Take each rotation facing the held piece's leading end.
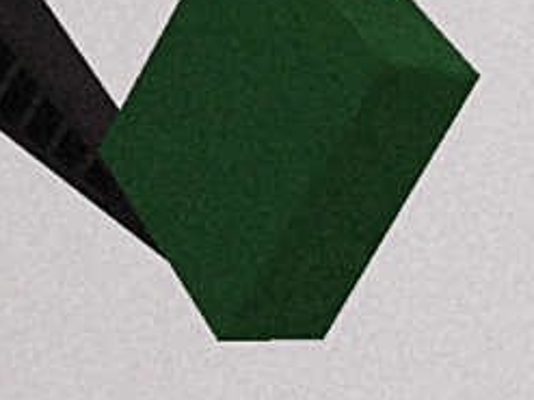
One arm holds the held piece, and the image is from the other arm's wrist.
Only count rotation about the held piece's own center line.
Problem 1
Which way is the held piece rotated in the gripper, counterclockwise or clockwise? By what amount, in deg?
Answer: Counterclockwise, 3°
